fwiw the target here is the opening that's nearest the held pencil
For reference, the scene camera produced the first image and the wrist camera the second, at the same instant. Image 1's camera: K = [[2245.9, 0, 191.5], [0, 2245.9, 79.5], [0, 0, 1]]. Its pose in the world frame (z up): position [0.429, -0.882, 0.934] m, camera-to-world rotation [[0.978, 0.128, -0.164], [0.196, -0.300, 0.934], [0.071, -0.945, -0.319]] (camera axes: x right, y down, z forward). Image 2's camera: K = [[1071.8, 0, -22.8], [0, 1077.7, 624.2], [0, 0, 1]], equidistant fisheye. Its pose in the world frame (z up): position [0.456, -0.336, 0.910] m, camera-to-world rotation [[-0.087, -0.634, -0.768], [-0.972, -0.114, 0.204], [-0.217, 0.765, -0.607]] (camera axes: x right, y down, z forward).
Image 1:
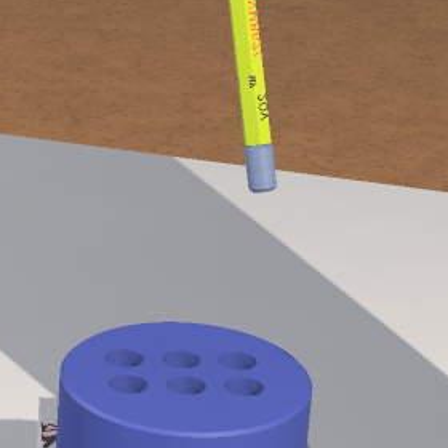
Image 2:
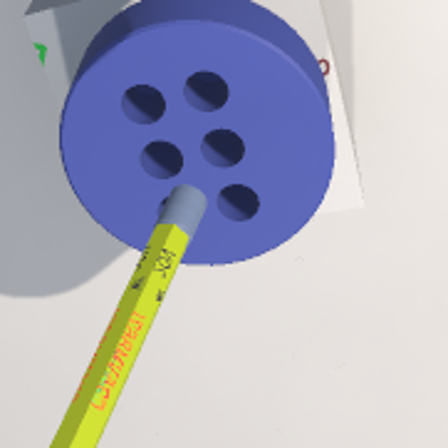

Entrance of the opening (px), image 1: (244, 386)
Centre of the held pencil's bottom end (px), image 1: (263, 191)
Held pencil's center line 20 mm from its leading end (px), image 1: (254, 116)
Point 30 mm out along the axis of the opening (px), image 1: (252, 286)
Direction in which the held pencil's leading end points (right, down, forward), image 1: [0.11, 0.99, 0.06]
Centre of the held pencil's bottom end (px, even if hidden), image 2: (190, 196)
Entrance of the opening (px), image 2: (206, 91)
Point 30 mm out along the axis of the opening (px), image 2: (200, 141)
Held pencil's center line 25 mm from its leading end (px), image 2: (151, 279)
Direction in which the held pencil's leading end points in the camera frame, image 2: [0.40, -0.84, 0.36]
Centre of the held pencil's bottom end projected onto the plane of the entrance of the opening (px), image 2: (203, 89)
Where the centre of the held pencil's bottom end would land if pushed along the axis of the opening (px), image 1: (246, 386)

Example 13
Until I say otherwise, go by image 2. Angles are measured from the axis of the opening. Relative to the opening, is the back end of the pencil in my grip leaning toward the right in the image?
No

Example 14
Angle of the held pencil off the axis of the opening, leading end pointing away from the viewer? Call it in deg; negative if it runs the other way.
-15

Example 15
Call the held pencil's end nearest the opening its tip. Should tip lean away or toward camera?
away

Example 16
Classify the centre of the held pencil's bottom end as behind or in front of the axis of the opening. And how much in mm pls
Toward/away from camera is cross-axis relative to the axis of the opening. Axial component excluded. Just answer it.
0.4 mm in front

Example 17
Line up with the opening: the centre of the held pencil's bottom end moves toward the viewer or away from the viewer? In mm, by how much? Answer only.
0.4 mm away
